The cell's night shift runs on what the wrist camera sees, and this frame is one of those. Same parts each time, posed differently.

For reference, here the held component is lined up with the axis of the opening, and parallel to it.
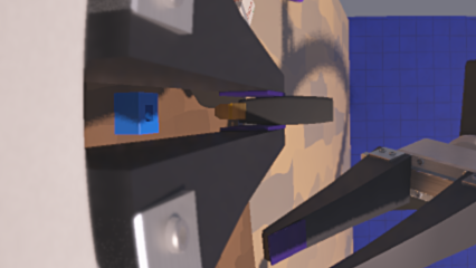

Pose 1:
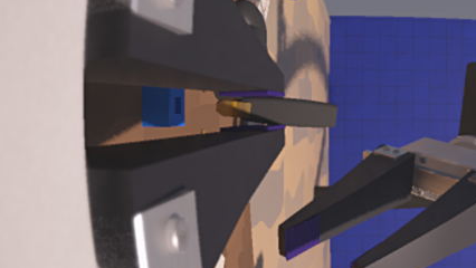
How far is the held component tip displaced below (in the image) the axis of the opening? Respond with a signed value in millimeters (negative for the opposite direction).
0
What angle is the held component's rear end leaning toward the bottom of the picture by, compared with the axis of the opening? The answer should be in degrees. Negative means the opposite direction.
4

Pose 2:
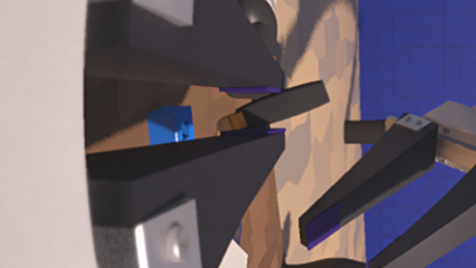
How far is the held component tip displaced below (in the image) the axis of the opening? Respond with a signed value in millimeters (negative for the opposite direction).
-1
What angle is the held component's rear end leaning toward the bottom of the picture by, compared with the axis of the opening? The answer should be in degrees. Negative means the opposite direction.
-16

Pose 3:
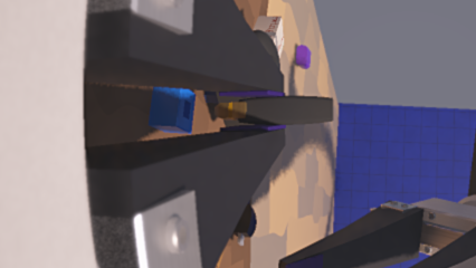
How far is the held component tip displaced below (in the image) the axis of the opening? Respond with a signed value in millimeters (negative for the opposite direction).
0
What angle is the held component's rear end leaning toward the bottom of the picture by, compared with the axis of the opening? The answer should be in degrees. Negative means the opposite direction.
-3

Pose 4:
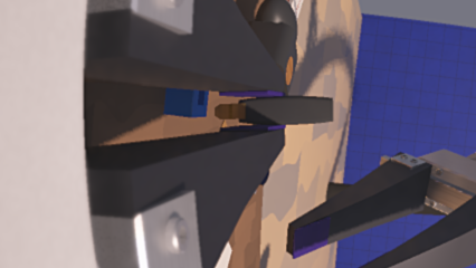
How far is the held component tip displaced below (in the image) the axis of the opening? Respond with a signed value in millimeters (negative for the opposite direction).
5
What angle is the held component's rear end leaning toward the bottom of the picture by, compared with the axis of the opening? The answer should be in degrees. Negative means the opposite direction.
-7

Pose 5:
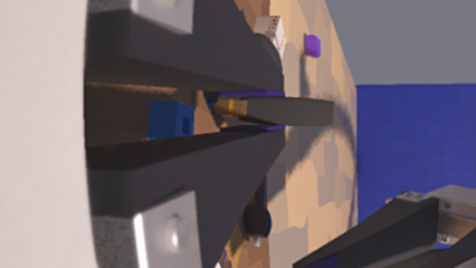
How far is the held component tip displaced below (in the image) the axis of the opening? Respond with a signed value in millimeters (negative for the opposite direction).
-6
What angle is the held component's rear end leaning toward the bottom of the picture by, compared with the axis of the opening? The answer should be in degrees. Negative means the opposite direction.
3

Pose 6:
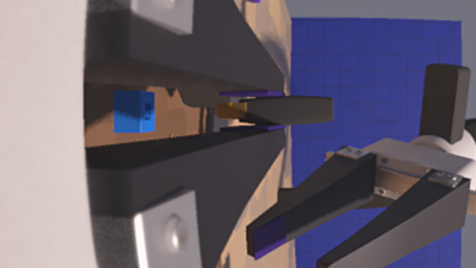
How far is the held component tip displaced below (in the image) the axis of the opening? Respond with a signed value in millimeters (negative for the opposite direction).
0
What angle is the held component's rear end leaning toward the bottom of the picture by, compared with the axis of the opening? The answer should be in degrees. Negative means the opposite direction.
-1

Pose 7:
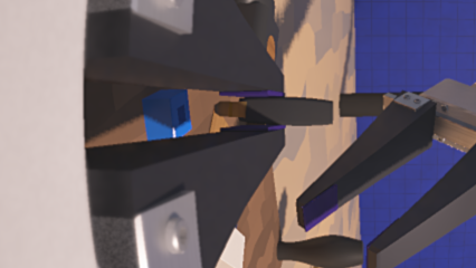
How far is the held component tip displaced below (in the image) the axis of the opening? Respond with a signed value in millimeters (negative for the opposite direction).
-2
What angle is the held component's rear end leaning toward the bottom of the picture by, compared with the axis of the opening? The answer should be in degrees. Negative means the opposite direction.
2
